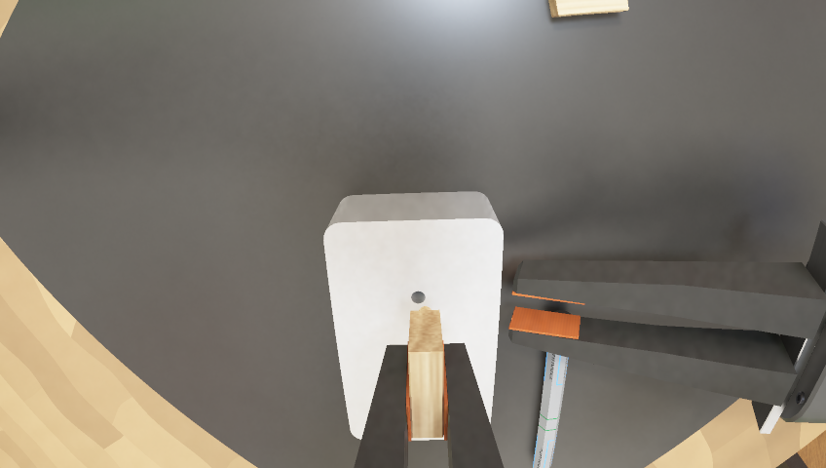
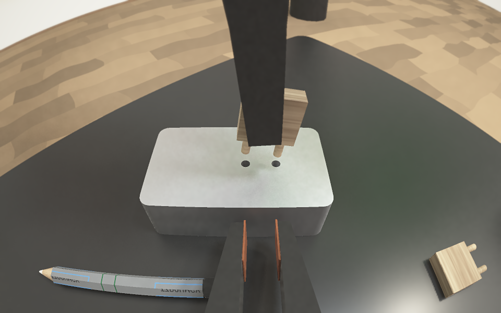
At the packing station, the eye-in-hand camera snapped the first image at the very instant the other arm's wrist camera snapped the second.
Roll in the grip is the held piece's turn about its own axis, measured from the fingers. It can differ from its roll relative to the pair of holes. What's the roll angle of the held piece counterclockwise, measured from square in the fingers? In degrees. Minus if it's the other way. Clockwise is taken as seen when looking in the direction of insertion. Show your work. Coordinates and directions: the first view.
Across its tip, its midline runs from (419, 334) to (432, 334)
Square in the fingers, that would run from (419, 334) to (432, 334)
So it's rolled about 0°
Final answer: 0
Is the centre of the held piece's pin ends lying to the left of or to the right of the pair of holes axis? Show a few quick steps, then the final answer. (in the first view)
Tip at (425, 334), pair of holes at (418, 317)
Gap along the axis ≈ 10.0 mm
Pushed straight in, it lands at (425, 318)
Its miss has a component of 6.4 px right
Scale that way ≈ 2.89 px/mm
Offset = 6.4 / 2.89 = 2.2 mm
Final answer: right
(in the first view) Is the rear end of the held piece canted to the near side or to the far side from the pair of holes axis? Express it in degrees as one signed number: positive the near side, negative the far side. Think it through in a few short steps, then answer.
Tip at (425, 334)
30 mm back along its center line: (426, 383)
If it were straight, that would be at (427, 394)
The difference has a component of 11.1 px to the near side
At about 2.75 px/mm, that's 11.1 / 2.75 = 4.0 mm
Its rear end leans asin(4.0 / 30) = 8° that way, so its tip points to the far side
Final answer: 8
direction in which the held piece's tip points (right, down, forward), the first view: [0.03, -0.25, 0.97]
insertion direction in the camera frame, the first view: [0.02, -0.38, 0.93]
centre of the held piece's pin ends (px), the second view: (261, 153)
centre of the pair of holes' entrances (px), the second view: (260, 163)
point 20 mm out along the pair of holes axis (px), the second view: (262, 135)
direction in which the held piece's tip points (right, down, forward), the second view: [-0.14, 0.69, 0.71]
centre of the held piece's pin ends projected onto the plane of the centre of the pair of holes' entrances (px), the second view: (260, 166)
